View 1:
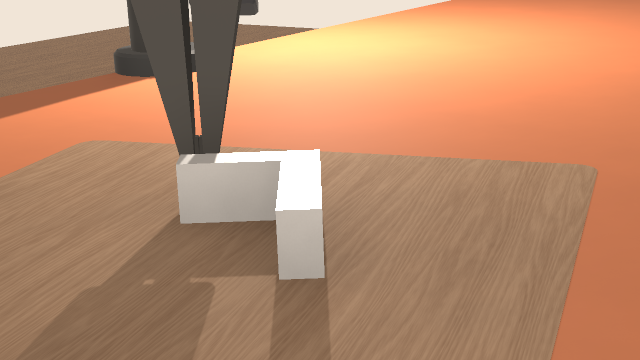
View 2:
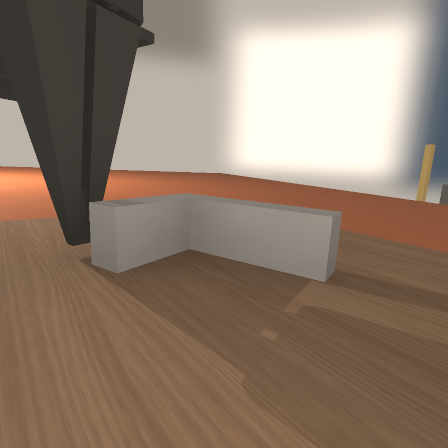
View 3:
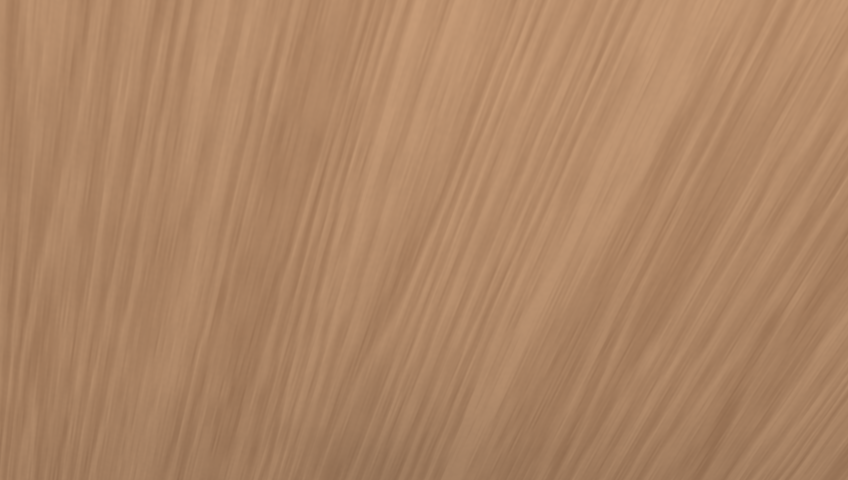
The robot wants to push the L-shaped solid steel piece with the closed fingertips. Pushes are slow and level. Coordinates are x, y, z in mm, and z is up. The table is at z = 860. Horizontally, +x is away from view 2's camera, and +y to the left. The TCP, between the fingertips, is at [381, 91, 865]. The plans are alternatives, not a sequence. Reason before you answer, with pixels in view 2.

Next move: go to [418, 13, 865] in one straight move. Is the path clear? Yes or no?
Path of the gripper's tip: [80, 243] to [224, 233]
Height above the table: 5 mm to 5 mm
After 28 mm, a finger hits the L-shaped solid steel piece at [125, 199].
Answer: No

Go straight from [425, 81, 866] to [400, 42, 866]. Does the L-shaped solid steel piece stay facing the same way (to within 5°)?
Center of mass: [210, 229]
Path: [125, 226] to [176, 237]
Looking along the push, its line passes 1 mm left of the center of mass.
That leaves almost no lever to turn it.
Answer: Yes

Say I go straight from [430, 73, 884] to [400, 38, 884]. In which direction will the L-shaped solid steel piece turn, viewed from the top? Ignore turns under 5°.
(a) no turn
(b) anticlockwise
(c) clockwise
Center of mass: [210, 229]
Path: [138, 199] to [184, 207]
The line of the push goes through the center of mass.
That leaves almost no lever to turn it.
Answer: a

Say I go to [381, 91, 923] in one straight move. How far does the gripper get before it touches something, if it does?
Path of the gripper's tip: [80, 243] to [74, 133]
Height above the table: 5 mm to 63 mm
Nothing is in the way.
Answer: All the way

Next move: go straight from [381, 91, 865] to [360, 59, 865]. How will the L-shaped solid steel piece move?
Center of mass: [210, 229]
Path: [80, 243] to [127, 257]
Looking along the push, its line passes 42 mm right of the center of mass.
Pushing on the right turns it counterclockwise.
Answer: It slides, and turns counterclockwise by about 15° (seen from above).

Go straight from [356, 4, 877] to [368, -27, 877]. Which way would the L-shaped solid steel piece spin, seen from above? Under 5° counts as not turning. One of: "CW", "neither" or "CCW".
Center of mass: [210, 229]
Path: [244, 242] to [305, 238]
Looking along the push, its line passes 34 mm right of the center of mass.
Pushing on the right turns it counterclockwise.
Answer: CCW
